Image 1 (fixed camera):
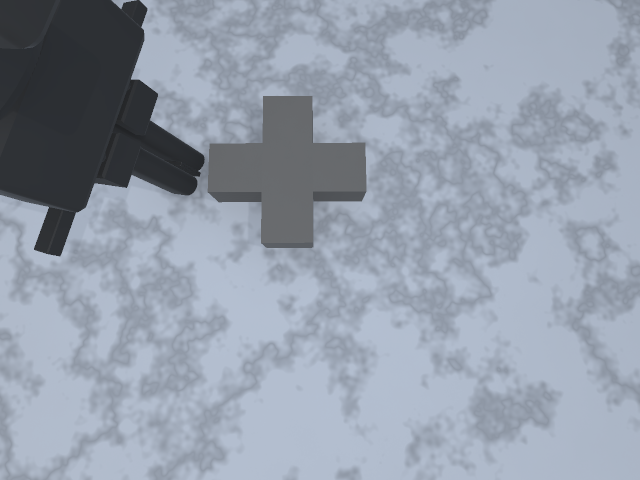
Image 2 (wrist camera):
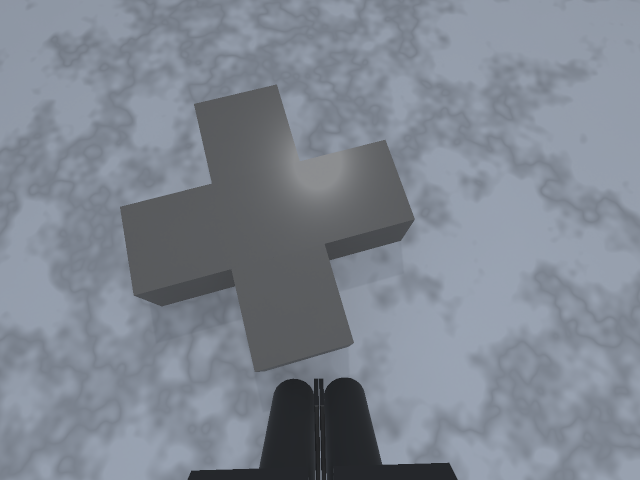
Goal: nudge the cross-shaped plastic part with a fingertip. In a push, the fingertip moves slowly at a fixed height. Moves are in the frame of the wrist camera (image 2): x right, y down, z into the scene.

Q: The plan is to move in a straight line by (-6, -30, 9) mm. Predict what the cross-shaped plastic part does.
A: It slides along with almost no turn.
